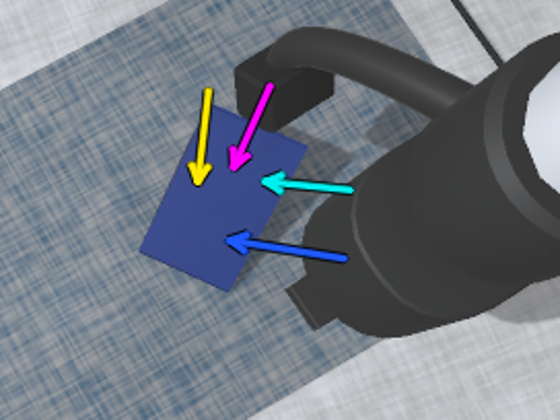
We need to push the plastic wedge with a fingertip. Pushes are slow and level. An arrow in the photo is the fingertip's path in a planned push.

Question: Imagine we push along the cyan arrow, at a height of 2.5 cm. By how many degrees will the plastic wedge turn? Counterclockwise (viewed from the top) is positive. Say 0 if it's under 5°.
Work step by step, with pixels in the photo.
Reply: The push goes from (350, 190) to (265, 181).
In the photo, it goes mostly left.
The center of mass is at (224, 187). Projected to the push's height, it's at (231, 179).
The push's line passes through the center of mass.
Pushing left, through the center of mass, slides it with almost no turn.
Answer: 0
